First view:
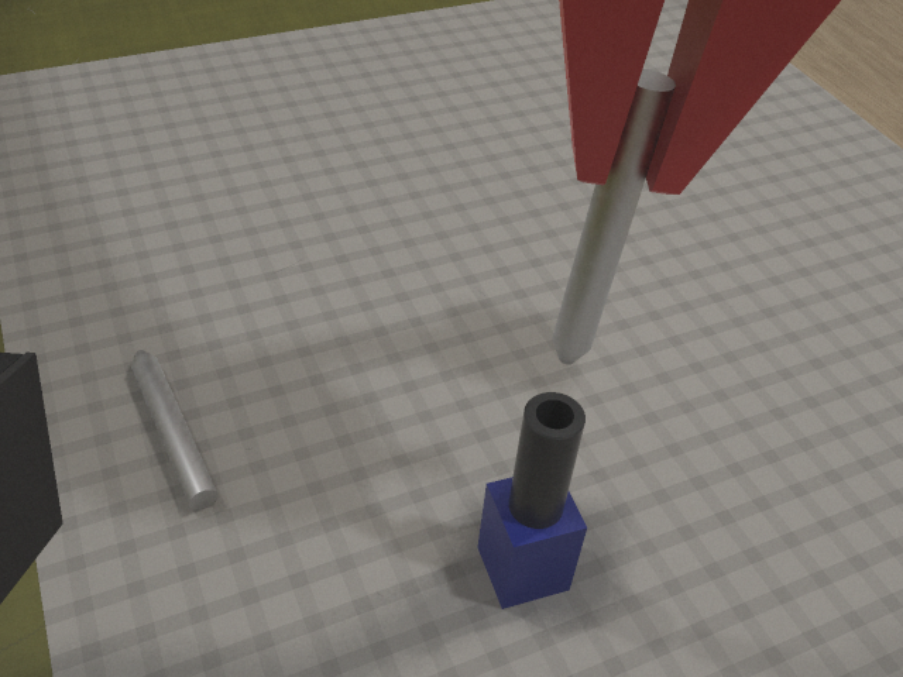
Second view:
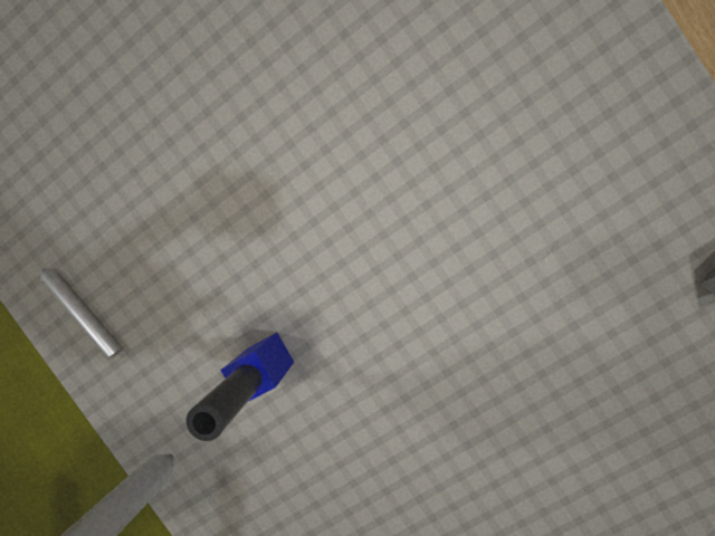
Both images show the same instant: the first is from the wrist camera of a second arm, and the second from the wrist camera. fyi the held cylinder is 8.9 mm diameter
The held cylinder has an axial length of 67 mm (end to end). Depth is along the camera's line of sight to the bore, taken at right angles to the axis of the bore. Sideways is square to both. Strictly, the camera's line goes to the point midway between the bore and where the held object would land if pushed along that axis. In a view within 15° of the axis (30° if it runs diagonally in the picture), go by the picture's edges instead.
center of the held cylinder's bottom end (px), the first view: (566, 359)
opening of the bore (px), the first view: (555, 414)
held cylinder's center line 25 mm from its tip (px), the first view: (593, 270)
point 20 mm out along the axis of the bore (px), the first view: (566, 357)
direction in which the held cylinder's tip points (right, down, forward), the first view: [-0.14, 0.75, 0.64]
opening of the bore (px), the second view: (203, 423)
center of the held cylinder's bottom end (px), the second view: (169, 459)
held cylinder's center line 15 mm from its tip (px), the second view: (135, 492)
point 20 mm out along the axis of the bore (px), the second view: (167, 460)
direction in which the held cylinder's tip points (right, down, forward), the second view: [0.02, 0.01, 1.00]
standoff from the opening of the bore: 19.4 mm
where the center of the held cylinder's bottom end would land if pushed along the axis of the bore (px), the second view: (203, 423)
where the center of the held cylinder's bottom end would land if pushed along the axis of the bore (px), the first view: (555, 414)
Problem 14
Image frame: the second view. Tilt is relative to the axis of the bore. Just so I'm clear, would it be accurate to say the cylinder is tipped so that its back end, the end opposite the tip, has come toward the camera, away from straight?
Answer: Yes
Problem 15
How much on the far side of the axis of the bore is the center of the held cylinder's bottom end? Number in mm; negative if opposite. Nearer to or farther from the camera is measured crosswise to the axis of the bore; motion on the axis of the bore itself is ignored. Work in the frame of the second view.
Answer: 0.0
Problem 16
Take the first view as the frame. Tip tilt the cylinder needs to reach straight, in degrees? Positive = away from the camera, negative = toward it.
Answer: +6°
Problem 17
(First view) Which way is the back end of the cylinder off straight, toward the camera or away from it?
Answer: Away from the camera, by 6°.
